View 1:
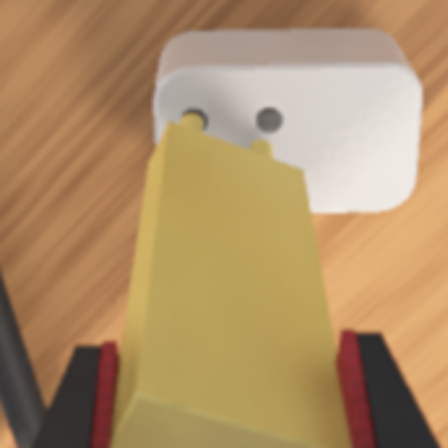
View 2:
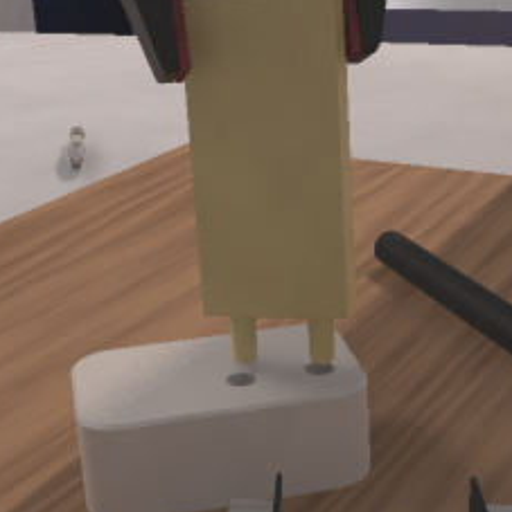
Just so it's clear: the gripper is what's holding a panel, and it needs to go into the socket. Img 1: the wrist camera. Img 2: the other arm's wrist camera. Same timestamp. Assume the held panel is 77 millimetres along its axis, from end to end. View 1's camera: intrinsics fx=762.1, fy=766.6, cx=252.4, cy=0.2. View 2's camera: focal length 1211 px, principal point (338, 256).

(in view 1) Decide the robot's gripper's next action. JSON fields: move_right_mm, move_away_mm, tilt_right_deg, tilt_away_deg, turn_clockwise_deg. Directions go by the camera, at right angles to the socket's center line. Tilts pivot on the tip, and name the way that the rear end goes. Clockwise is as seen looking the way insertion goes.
{"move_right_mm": 1.3, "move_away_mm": -2.6, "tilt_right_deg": 0, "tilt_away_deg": -3, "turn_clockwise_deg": -24}
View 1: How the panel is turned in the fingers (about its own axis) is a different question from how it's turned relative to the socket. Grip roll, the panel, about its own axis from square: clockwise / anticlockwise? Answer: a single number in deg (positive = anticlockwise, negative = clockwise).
-24
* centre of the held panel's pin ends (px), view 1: (226, 135)
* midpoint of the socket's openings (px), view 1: (231, 121)
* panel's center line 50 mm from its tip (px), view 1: (229, 300)
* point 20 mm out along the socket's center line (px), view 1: (233, 169)
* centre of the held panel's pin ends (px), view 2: (283, 359)
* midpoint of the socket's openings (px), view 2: (281, 373)
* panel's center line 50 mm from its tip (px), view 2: (269, 129)
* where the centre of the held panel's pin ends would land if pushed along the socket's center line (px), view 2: (284, 367)
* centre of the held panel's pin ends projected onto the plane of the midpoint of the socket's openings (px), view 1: (226, 131)
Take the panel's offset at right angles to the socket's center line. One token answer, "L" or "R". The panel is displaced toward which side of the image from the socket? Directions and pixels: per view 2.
R
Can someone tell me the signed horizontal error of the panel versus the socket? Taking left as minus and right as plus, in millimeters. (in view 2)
+0.7 mm
